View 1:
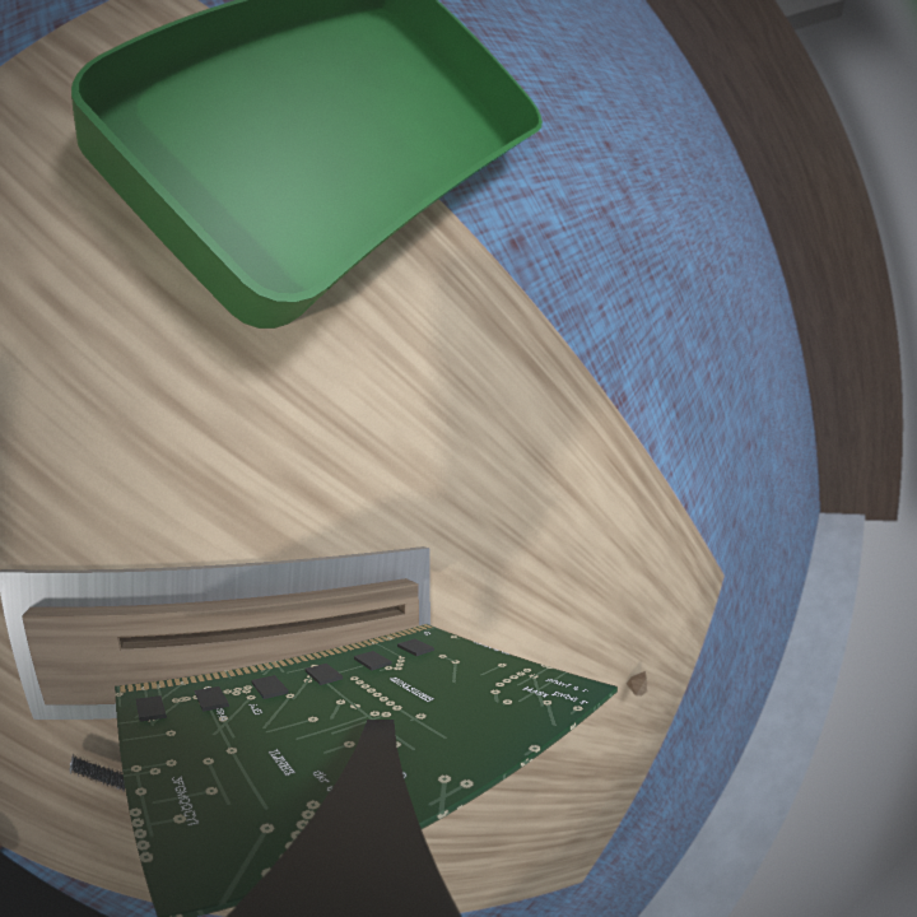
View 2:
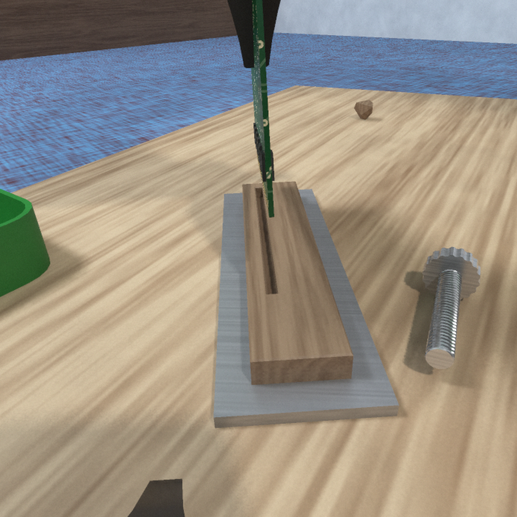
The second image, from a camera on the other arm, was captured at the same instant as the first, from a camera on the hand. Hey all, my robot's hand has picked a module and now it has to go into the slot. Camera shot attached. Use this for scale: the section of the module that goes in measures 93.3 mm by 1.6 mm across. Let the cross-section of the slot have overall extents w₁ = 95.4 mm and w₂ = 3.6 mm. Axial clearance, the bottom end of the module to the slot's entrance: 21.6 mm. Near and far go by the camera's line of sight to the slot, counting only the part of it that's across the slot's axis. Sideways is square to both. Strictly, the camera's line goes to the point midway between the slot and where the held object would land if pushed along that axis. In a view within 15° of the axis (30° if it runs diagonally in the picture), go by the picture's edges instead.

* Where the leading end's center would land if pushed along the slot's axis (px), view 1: (271, 632)

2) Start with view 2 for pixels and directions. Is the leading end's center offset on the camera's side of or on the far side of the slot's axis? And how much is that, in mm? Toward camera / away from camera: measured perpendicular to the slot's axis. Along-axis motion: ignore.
Camera's side, 0.1 mm
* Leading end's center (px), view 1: (289, 660)
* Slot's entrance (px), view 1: (271, 631)
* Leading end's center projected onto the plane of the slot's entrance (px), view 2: (265, 228)
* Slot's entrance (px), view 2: (264, 228)
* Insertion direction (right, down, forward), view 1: [-0.59, 0.01, 0.81]
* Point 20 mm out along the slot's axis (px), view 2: (262, 184)

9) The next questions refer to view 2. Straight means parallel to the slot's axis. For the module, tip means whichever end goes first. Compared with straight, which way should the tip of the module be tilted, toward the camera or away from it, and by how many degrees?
Away from the camera, 7°
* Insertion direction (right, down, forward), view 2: [0.04, 0.86, 0.51]
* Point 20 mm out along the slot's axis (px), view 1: (287, 656)
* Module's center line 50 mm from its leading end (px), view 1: (400, 754)
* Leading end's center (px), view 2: (263, 180)
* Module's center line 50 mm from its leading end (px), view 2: (254, 42)
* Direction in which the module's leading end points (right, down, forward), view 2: [0.07, 0.91, 0.40]

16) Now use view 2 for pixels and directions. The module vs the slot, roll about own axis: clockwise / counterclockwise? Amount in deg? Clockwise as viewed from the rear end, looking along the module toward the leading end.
0°

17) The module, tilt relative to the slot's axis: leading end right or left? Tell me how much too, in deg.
Right, 2°

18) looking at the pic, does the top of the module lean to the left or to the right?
left
